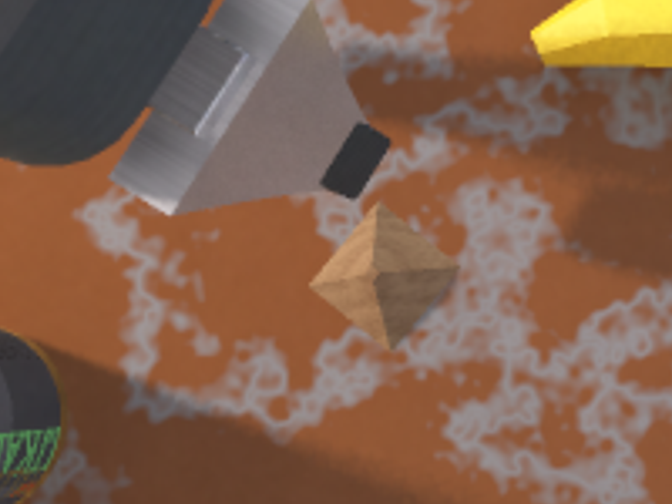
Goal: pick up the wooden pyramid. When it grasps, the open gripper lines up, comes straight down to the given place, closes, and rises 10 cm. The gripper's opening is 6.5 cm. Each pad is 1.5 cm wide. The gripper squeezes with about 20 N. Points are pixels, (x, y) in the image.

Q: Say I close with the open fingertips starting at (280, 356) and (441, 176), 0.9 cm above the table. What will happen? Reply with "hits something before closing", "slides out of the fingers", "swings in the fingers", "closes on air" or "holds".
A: slides out of the fingers
